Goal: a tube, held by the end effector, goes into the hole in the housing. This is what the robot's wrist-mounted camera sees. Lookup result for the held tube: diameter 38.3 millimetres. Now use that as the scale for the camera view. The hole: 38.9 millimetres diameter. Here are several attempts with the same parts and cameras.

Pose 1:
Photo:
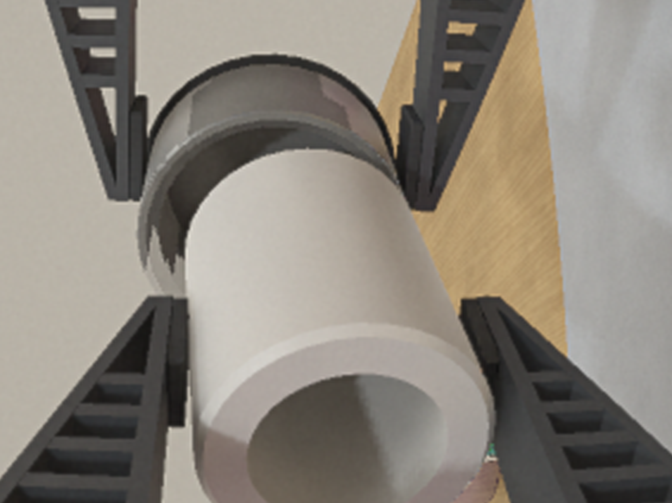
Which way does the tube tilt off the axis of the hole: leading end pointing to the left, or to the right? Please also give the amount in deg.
3.5° left

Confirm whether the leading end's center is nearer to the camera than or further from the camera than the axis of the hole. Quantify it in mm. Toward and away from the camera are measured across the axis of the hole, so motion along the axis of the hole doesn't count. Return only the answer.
1 mm further

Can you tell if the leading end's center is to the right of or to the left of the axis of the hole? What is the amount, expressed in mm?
4 mm right
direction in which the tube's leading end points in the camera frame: [-0.06, -0.43, 0.90]

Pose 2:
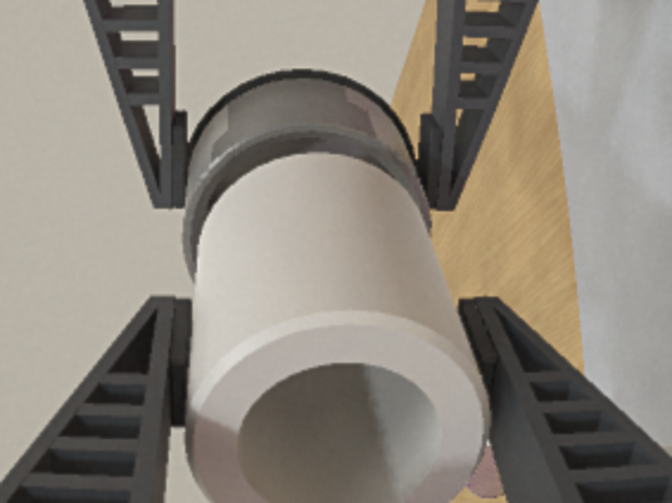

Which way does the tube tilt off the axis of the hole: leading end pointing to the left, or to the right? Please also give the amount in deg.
0.0°

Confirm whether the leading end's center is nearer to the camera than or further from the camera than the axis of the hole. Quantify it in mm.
5 mm nearer
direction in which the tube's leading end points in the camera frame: [0.01, -0.38, 0.92]

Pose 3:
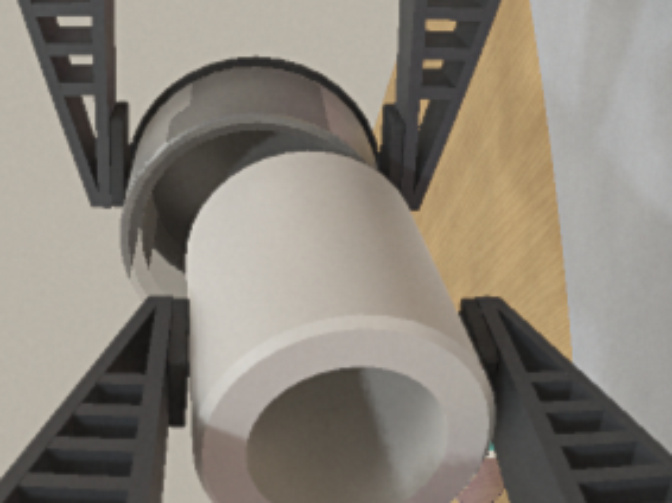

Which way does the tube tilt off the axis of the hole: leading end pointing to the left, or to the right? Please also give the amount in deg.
3.3° left

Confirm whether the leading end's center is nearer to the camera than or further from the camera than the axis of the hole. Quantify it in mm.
2 mm further

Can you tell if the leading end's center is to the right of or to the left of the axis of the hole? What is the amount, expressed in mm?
8 mm right
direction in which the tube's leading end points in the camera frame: [-0.05, -0.40, 0.92]

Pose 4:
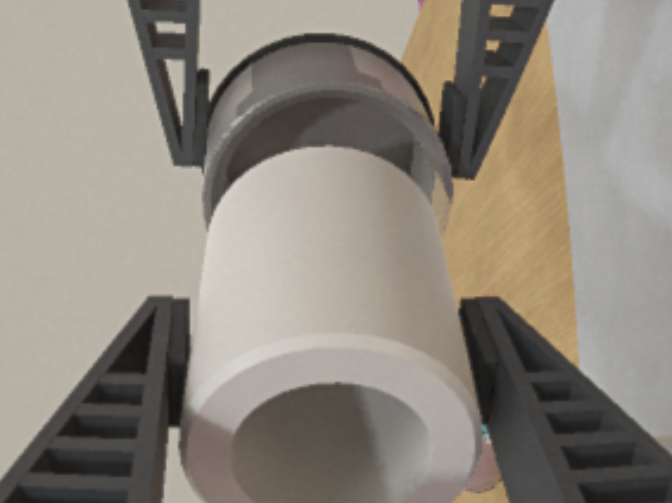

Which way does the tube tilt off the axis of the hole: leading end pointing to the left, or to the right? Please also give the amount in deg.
3.8° right

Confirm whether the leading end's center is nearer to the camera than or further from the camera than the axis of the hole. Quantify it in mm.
1 mm nearer

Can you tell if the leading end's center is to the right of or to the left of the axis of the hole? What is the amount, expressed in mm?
2 mm left
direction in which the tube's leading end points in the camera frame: [0.06, -0.46, 0.89]

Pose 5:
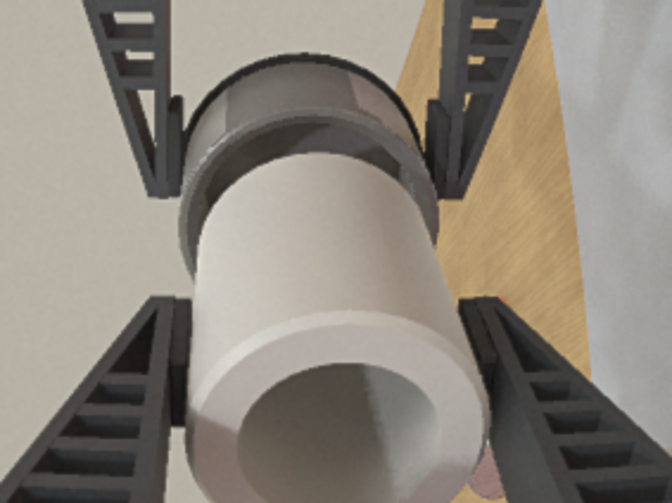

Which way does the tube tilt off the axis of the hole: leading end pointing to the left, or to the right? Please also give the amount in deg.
0.0°

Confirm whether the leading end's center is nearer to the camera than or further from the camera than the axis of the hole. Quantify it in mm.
0 mm

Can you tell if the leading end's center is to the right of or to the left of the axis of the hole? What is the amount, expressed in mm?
0 mm
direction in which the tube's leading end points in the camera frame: [0.01, -0.38, 0.92]

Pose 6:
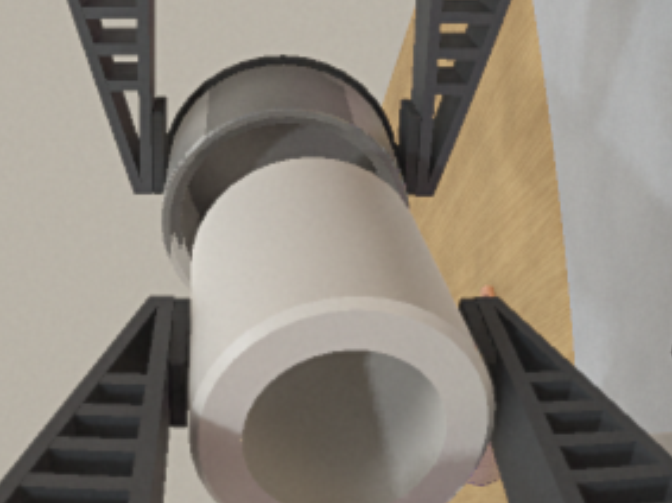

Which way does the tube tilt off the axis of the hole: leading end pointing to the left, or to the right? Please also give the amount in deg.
2.4° left

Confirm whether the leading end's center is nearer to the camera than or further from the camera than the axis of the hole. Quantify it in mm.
2 mm nearer

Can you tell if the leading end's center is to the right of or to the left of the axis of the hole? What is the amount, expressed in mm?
3 mm right
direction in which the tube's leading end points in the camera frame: [-0.02, -0.33, 0.94]

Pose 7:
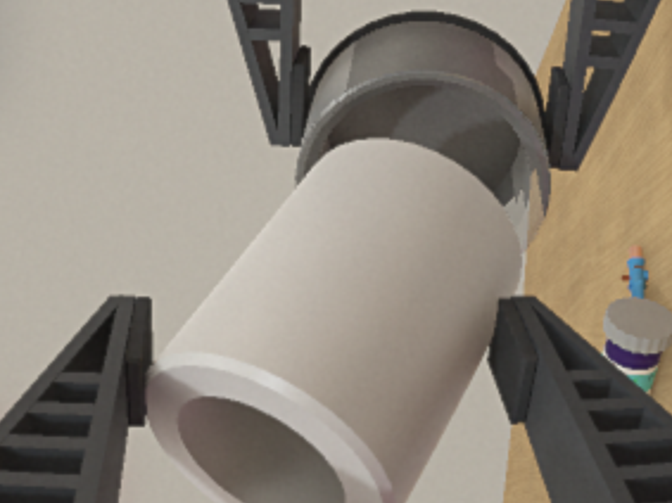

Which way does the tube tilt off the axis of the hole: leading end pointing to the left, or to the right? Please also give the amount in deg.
21.2° right

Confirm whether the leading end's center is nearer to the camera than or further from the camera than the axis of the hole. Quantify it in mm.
2 mm nearer

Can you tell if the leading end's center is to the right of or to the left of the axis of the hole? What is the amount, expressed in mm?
2 mm left
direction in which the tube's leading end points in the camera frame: [0.52, -0.56, 0.65]

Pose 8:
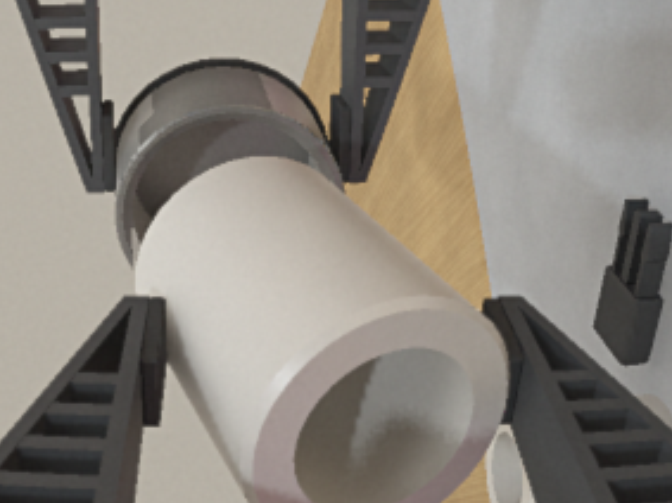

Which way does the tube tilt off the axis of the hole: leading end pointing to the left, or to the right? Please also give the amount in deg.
14.4° left

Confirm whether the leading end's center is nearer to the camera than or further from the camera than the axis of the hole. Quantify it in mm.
7 mm nearer
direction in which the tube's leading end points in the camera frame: [-0.34, -0.35, 0.87]
